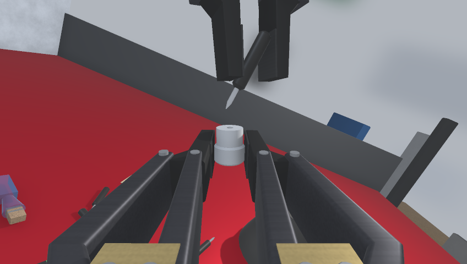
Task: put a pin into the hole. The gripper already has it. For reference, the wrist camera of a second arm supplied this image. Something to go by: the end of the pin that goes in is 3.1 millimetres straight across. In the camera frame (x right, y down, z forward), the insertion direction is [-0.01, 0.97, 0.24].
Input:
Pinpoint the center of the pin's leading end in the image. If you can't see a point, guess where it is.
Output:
[225, 109]
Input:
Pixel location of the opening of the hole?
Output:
[229, 127]
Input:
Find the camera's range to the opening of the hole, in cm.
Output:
14.3 cm
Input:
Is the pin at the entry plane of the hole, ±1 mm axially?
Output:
no
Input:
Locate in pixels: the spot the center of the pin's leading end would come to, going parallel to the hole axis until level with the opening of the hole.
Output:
[225, 128]
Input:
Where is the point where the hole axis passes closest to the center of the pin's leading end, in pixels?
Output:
[229, 108]
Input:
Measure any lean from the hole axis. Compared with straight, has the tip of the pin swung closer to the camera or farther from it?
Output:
closer
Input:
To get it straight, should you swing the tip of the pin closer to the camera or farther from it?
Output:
farther
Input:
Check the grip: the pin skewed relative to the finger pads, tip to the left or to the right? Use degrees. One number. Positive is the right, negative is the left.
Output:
-29.7
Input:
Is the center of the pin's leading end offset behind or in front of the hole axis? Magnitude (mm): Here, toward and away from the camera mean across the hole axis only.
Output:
Unclear from this view: somewhere between 6.0 mm in front and 7.0 mm behind. I'd look again from closer, or from another side.
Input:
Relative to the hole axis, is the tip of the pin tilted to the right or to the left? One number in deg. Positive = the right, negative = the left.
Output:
-27.7
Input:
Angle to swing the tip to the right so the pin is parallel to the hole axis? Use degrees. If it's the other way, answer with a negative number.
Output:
27.7
